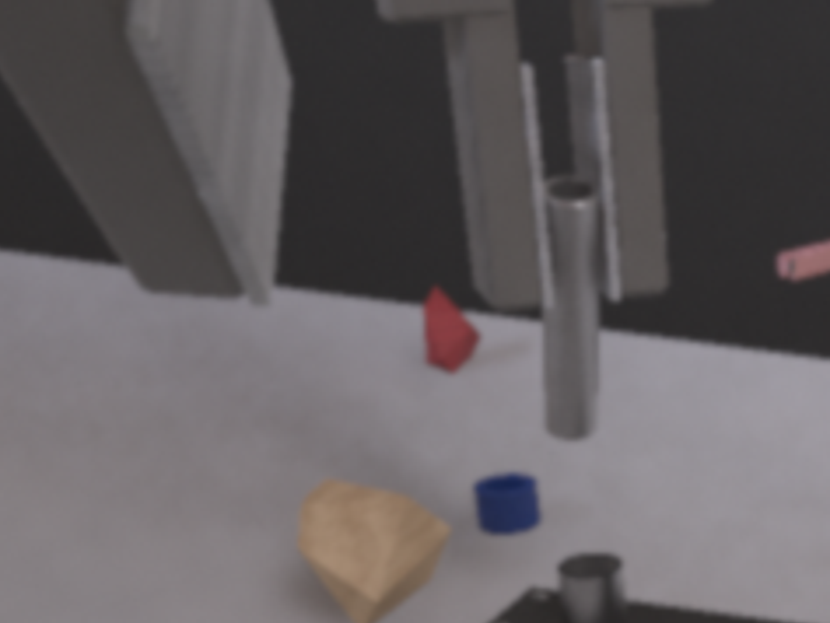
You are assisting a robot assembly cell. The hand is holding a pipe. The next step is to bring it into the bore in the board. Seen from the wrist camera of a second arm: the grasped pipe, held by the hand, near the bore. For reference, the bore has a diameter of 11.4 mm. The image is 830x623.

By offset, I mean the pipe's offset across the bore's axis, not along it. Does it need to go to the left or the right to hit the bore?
right

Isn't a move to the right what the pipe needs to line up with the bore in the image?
Yes

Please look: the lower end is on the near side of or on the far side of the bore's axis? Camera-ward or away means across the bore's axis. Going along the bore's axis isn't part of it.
Far side

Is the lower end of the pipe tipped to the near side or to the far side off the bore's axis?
Far side

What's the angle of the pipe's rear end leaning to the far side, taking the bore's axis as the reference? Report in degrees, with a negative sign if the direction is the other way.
-19.0

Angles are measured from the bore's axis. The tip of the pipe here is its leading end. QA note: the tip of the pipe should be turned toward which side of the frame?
Right

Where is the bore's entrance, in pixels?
(590, 565)

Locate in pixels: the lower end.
(571, 424)

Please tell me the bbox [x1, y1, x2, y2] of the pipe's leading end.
[544, 409, 597, 440]

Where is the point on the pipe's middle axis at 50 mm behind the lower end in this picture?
(570, 206)

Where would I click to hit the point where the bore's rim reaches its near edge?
(591, 575)

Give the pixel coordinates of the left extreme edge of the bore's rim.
(563, 567)

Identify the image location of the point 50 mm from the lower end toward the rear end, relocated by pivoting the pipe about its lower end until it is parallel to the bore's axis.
(548, 179)
